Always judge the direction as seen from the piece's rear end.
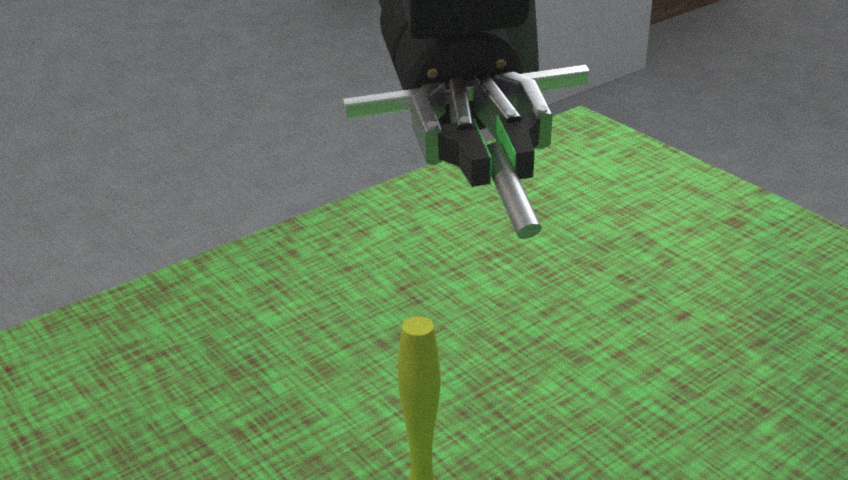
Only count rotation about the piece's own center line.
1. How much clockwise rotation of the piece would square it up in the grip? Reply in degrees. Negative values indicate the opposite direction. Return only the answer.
-15
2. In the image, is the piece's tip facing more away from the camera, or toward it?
toward
